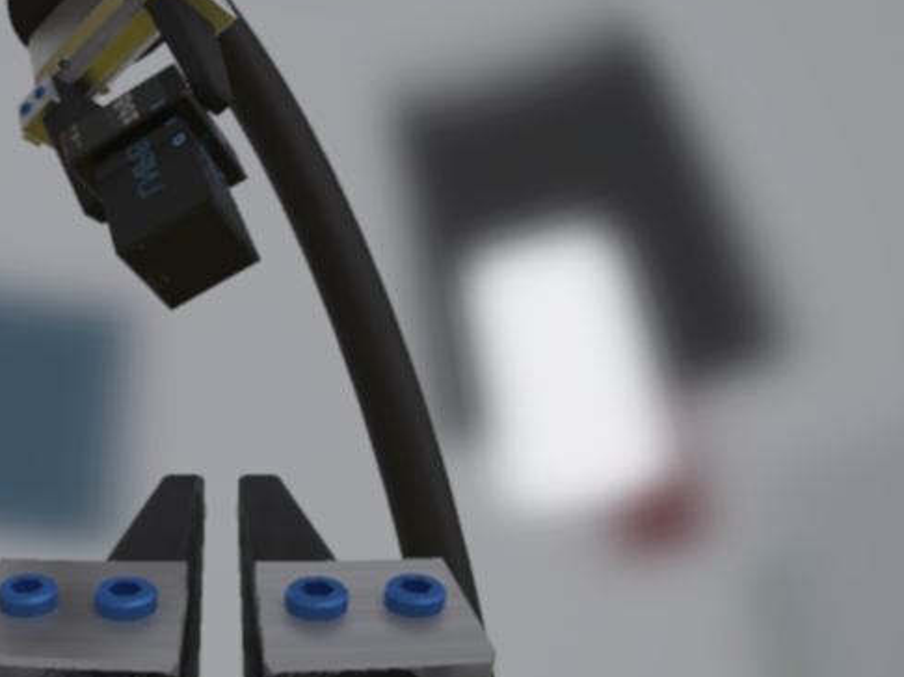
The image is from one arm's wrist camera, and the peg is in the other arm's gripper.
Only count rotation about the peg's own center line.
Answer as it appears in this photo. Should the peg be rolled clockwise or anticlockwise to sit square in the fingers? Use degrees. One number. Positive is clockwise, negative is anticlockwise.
-16

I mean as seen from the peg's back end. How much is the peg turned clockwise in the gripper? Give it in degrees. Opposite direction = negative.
-16
